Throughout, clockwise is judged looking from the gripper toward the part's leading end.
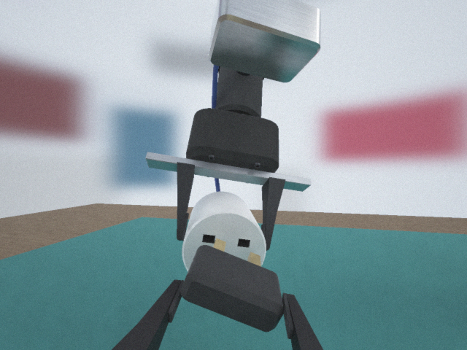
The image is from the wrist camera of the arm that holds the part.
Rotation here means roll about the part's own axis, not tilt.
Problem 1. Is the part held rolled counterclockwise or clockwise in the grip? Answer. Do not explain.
clockwise
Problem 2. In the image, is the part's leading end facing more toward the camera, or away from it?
away
